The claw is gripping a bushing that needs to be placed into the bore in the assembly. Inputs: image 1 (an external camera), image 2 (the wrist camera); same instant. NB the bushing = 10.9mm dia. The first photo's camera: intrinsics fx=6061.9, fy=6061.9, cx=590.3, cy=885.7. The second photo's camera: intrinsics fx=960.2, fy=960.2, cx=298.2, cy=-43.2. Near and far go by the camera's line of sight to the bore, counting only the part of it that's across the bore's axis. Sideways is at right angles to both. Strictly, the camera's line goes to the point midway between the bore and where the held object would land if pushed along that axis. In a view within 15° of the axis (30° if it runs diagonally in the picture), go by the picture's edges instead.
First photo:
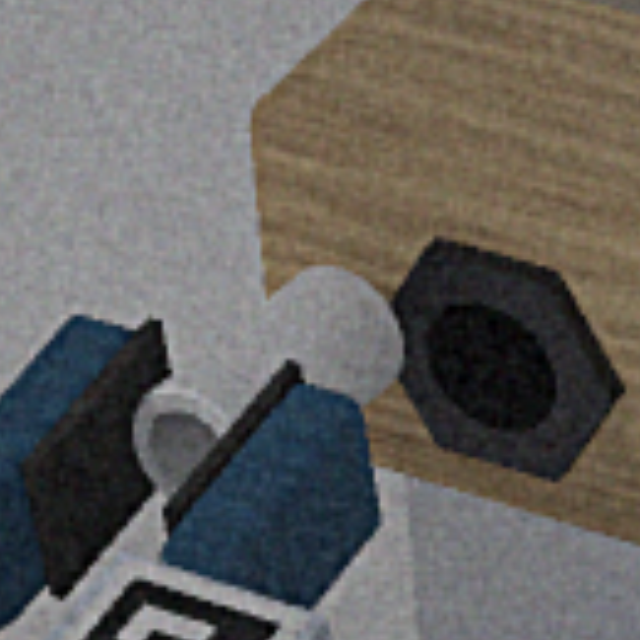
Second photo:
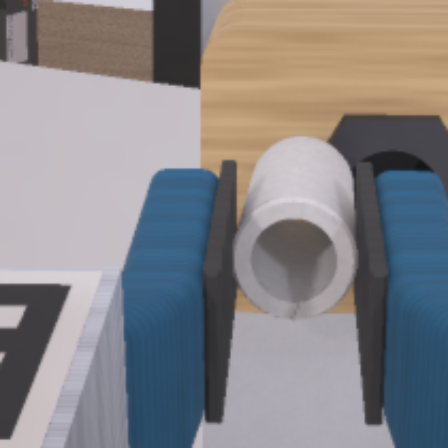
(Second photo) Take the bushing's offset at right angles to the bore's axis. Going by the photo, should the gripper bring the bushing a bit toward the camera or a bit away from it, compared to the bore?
A bit away from the camera, 5 mm.

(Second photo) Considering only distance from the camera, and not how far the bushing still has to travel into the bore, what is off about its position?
It is too close to the camera

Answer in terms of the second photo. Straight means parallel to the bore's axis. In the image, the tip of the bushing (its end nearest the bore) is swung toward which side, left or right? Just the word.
right

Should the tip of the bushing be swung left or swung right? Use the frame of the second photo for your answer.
It should be swung left.

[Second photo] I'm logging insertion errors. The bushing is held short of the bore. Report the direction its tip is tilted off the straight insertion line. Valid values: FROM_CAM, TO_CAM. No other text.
FROM_CAM

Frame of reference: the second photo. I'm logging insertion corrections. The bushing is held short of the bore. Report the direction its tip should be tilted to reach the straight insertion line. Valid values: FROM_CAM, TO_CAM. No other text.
TO_CAM
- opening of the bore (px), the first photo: (490, 367)
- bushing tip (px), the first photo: (344, 329)
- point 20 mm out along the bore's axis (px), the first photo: (357, 508)
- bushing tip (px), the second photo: (302, 186)
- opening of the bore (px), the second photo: (391, 200)
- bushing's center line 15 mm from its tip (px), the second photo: (296, 237)
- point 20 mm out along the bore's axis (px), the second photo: (413, 285)
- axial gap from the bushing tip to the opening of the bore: 5 mm
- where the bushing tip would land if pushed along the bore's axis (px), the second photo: (301, 171)
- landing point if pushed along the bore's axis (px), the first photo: (374, 298)
